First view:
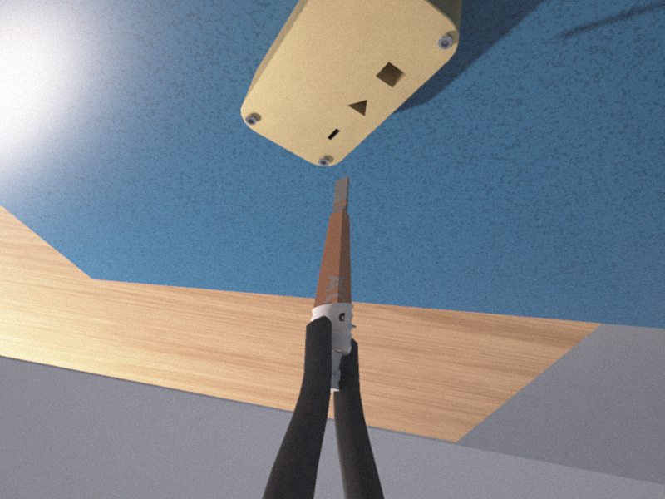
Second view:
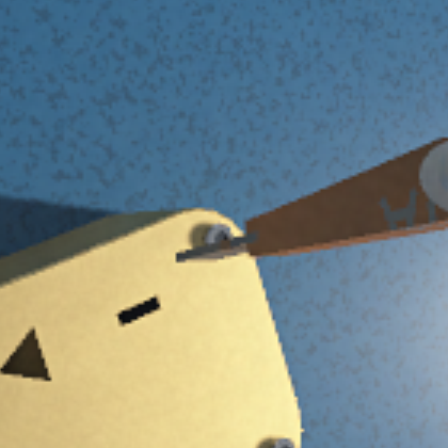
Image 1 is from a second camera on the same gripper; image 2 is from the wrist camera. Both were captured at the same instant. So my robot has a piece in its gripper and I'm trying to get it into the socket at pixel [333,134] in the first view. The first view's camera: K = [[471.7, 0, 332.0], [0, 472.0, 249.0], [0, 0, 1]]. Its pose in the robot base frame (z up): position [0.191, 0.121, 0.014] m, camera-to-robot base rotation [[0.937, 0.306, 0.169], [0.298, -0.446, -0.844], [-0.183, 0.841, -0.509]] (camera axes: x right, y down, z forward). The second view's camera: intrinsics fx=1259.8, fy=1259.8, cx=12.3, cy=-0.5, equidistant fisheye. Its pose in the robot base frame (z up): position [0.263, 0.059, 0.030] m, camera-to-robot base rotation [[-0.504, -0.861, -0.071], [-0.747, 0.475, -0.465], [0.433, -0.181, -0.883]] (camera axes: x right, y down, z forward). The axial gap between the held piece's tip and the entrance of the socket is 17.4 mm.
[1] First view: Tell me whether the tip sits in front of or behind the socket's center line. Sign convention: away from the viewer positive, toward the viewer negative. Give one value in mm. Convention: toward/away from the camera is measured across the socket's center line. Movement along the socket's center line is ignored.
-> 2.8

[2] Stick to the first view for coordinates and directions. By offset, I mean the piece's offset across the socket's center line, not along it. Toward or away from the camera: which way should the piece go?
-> Toward the camera

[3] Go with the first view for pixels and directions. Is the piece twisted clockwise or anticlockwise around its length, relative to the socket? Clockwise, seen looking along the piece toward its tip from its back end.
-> clockwise

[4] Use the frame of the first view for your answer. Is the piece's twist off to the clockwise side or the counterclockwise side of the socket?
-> clockwise

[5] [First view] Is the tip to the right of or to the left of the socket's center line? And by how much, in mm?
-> 7.0 mm right

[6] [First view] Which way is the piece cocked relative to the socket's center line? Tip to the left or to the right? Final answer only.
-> left

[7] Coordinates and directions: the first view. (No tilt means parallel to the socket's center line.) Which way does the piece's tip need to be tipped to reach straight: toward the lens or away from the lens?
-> Away from the lens, by 3°.

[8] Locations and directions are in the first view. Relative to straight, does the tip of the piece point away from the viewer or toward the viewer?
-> toward

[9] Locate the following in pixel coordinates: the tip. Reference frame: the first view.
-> x=342, y=179

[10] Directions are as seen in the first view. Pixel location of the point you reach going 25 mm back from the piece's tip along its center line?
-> x=337, y=240

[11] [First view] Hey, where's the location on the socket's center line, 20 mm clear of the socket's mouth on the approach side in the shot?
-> x=323, y=175

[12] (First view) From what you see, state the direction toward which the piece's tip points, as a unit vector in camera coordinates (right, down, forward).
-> [0.07, -0.89, 0.45]

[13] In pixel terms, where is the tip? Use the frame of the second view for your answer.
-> x=195, y=256

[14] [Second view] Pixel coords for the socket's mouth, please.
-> x=139, y=311

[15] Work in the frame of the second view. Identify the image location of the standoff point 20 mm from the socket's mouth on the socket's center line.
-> x=228, y=315

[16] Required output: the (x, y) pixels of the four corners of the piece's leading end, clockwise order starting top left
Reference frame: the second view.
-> x=174, y=253, x=215, y=251, x=216, y=260, x=175, y=262

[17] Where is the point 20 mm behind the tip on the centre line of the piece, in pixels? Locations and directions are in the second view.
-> x=294, y=231

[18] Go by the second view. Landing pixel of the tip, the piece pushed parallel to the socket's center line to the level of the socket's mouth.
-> x=120, y=257

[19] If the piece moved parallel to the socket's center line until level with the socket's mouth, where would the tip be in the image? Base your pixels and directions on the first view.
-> x=350, y=144

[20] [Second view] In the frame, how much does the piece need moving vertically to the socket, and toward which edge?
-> 6.9 mm, toward the bottom edge

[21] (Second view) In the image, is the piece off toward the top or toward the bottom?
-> Top

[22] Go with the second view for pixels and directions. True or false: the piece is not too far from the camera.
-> True

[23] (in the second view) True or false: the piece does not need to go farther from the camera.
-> False
